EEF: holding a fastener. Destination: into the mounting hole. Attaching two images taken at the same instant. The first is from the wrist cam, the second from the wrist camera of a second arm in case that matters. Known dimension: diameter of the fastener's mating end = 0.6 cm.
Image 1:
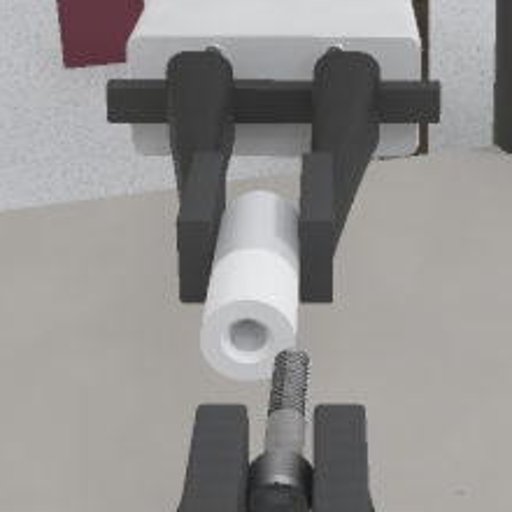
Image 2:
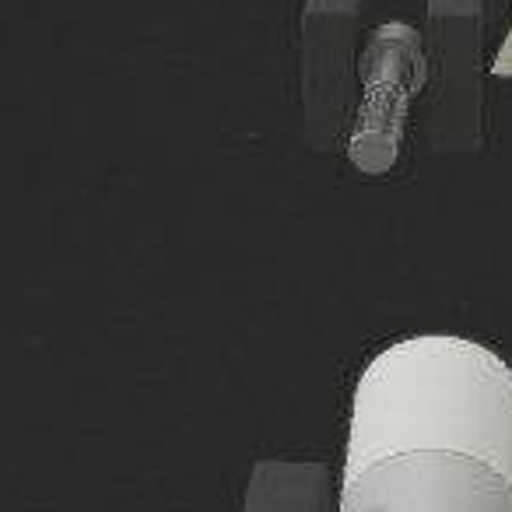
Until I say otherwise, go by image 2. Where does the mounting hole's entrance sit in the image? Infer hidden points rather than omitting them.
[438, 406]

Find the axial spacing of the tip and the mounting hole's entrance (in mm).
27.1

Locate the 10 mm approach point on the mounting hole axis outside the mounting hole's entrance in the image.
[442, 349]

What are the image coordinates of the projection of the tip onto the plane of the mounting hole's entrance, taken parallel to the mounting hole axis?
[351, 282]

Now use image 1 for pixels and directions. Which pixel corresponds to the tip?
[292, 362]

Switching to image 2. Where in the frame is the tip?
[372, 152]

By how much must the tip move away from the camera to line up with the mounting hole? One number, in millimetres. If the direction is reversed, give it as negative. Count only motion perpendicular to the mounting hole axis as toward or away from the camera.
14.6

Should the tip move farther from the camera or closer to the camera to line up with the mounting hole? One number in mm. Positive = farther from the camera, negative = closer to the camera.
14.6

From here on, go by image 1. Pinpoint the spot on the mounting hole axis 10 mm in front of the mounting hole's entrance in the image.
[243, 375]

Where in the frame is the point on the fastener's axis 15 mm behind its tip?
[285, 429]

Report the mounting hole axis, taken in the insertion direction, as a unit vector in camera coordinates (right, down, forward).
[0.00, -0.31, 0.95]

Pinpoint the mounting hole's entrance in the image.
[247, 340]

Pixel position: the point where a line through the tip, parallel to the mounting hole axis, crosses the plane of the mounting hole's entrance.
[296, 268]

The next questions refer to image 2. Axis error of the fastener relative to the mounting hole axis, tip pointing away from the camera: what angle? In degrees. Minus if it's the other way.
-2

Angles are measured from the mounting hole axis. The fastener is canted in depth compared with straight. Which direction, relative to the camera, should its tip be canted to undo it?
Away from the camera

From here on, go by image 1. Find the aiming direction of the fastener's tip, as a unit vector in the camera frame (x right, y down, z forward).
[0.03, -0.34, 0.94]

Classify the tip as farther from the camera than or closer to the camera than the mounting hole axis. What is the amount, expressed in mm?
16.4 mm closer
